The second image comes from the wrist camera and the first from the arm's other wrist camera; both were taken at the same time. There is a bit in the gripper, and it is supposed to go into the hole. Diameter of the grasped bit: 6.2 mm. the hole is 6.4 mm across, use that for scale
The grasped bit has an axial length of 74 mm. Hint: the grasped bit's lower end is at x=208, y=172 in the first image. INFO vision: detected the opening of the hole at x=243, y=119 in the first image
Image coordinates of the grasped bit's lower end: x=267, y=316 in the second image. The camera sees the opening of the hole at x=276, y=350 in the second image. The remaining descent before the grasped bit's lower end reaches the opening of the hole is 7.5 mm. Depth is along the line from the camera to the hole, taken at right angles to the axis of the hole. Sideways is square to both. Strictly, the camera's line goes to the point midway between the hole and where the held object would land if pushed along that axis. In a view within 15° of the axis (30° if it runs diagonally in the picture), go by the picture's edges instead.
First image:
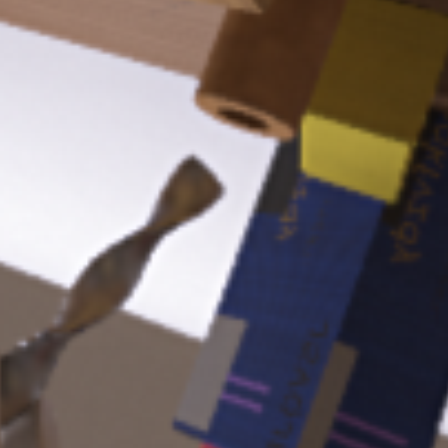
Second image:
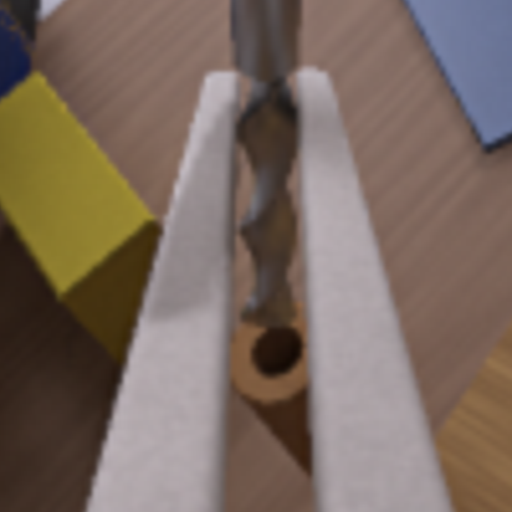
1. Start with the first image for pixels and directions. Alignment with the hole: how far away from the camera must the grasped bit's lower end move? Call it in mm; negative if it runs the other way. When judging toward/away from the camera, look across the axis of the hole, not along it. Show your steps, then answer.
The first image: leading end at x=208, y=172, hole at x=243, y=119
The second image: leading end at x=267, y=316, hole at x=276, y=350
Let g be the gap along the axis, d the offset away from the first image's camera, and s the offset to the right in the first image
s ≈ -1.6 mm
In the first image it looks 7.1 mm out along the axis: 0.97 g + 0.23 d = 7.1
In the second image it looks 3.3 mm out along the axis: 0.58 g + 0.81 d + 0.11 s = 3.3
Solving: g = 7.6 mm, d = -1.1 mm
Final answer: 1.1
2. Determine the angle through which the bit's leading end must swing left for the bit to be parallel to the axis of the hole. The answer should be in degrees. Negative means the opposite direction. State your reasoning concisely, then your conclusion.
Leading end at x=208, y=172
30 mm back along its center line: x=29, y=367
If it were straight, that would be at x=113, y=423
The difference has a component of 97.1 px left
At about 9.18 px/mm, that's 97.1 / 9.18 = 10.6 mm
Its back end leans asin(10.6 / 30) = 21° that way, so its leading end points right
Final answer: 21
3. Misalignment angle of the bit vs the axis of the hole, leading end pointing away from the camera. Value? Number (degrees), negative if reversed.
8
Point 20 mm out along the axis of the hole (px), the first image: x=182, y=281
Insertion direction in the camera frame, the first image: [0.37, -0.92, 0.13]
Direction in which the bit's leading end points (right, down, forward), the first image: [0.68, -0.71, 0.18]
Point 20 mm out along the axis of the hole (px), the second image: x=205, y=258
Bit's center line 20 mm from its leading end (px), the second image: x=267, y=203
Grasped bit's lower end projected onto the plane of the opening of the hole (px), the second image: x=292, y=349
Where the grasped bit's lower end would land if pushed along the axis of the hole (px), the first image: x=231, y=112
